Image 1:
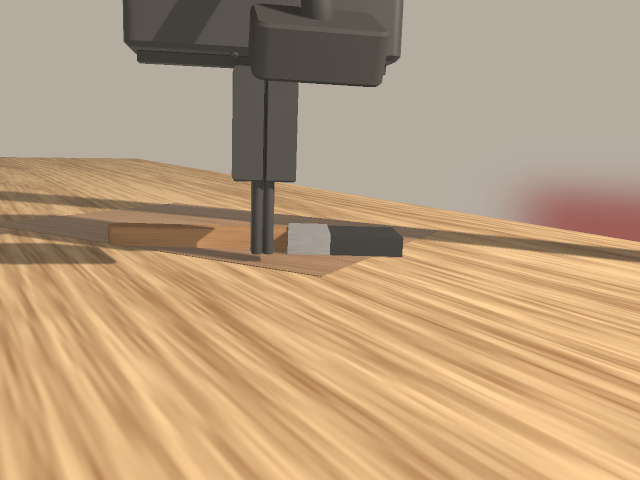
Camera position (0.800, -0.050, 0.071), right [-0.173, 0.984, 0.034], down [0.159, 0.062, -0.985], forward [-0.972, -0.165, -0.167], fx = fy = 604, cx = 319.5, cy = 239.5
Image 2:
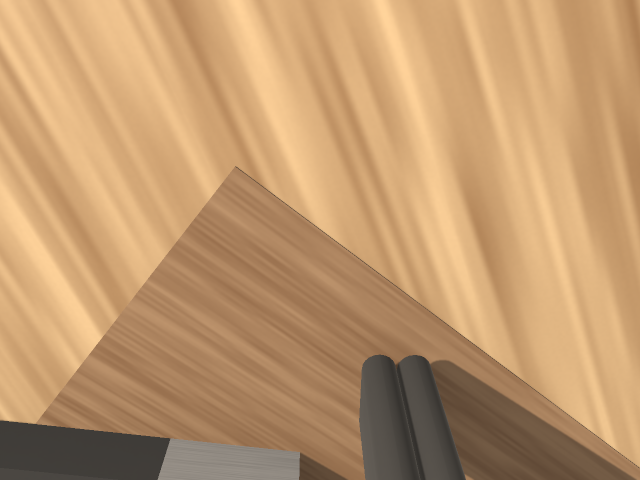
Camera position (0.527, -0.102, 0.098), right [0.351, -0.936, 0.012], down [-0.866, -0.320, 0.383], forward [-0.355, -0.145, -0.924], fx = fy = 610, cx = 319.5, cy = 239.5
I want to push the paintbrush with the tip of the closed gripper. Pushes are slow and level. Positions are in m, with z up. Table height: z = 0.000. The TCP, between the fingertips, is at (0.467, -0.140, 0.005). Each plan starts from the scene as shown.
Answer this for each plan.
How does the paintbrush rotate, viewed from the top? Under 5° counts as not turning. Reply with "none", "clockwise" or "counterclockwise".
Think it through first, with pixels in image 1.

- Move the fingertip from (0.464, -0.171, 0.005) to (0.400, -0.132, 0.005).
Center of mass: (283, 237)
Path: (211, 247) to (299, 235)
Looking along the push, its line passes 0.008 m left of the center of mass.
Pushing on the left turns it clockwise.
Answer: clockwise

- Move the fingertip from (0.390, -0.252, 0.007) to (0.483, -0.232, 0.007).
Center of mass: (283, 237)
Path: (141, 219) to (100, 242)
Looking along the push, its line passes 0.105 m right of the center of mass.
Pushing on the right turns it counterclockwise.
Answer: counterclockwise

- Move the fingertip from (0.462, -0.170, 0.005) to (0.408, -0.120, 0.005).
Center of mass: (283, 237)
Path: (214, 246) to (313, 237)
Looking along the push, its line passes 0.002 m right of the center of mass.
That leaves almost no lever to turn it.
Answer: none

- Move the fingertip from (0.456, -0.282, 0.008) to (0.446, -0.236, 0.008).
Center of mass: (283, 237)
Path: (48, 229) to (124, 231)
Looking along the push, its line passes 0.001 m right of the center of mass.
That leaves almost no lever to turn it.
Answer: none
